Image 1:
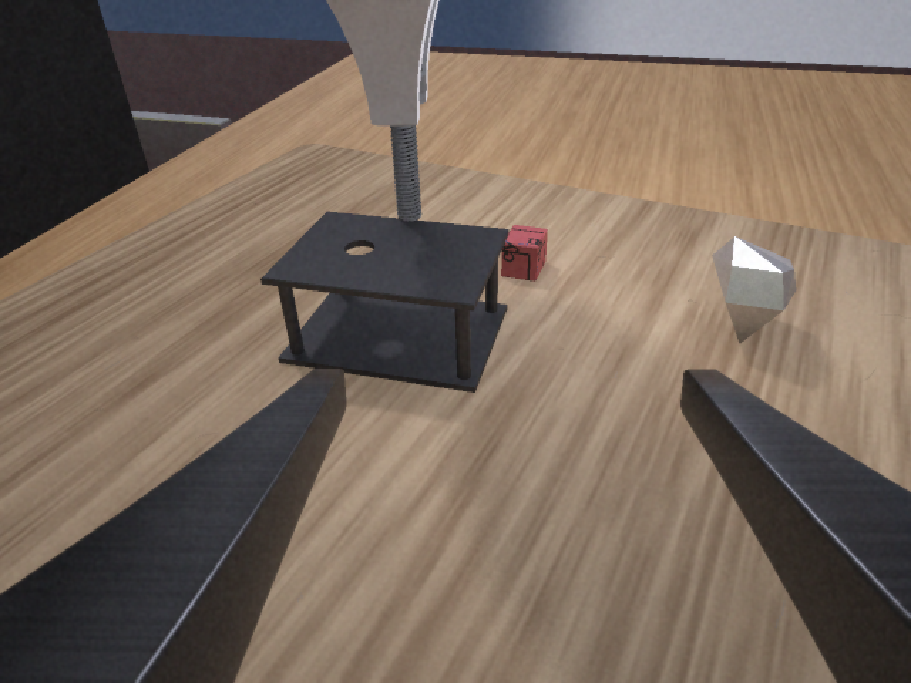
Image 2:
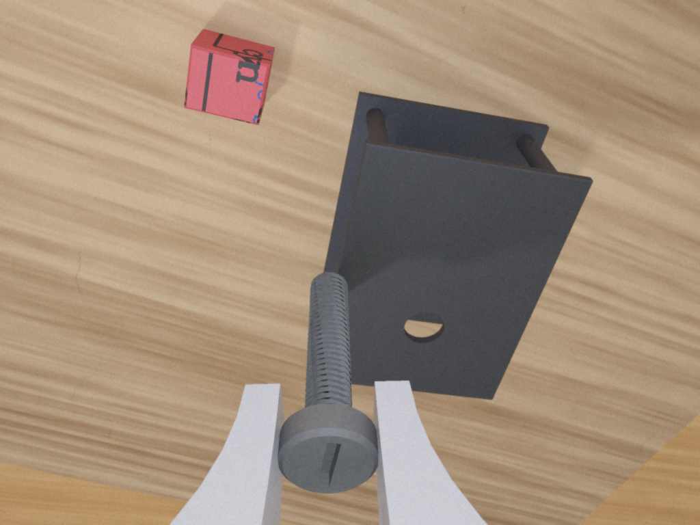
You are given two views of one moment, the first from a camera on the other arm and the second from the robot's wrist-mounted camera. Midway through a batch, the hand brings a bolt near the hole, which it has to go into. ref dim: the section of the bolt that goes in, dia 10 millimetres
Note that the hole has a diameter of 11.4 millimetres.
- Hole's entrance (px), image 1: (359, 247)
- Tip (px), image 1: (409, 216)
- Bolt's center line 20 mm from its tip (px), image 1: (406, 168)
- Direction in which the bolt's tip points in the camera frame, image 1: [0.02, 0.81, 0.59]
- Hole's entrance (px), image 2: (424, 327)
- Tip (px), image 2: (329, 286)
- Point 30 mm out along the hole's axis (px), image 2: (441, 410)
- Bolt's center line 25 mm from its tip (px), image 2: (328, 351)
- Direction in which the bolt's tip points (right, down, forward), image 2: [-0.03, -0.56, 0.83]
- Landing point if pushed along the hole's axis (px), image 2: (329, 285)
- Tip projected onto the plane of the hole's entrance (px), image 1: (409, 217)
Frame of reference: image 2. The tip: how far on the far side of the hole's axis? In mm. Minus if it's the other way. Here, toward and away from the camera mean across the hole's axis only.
-18.0
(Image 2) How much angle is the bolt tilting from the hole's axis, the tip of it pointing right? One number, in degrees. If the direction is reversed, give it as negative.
0
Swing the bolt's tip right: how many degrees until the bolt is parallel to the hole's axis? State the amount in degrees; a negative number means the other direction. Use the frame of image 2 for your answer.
0
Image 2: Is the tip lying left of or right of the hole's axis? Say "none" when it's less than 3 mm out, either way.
Left
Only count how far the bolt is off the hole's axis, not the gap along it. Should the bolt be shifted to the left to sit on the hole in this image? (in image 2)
No
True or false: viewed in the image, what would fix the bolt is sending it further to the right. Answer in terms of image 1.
False
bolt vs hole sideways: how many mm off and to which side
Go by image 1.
20.3 mm, right
